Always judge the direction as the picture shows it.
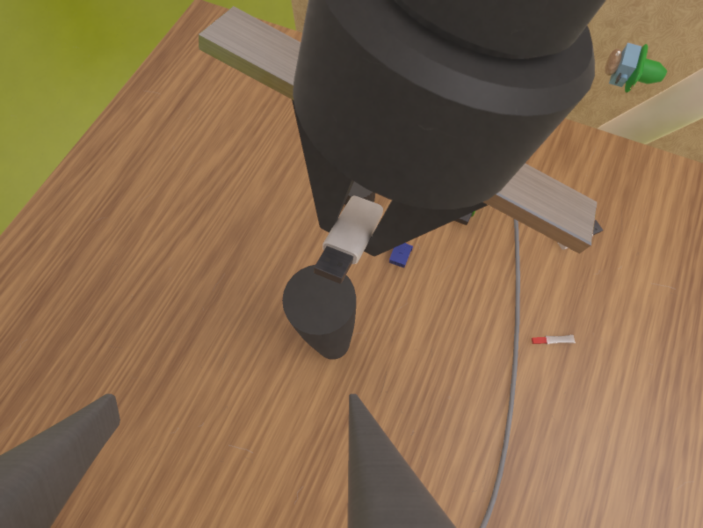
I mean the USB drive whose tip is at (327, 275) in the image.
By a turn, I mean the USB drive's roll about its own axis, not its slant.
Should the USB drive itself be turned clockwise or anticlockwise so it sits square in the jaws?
Clockwise
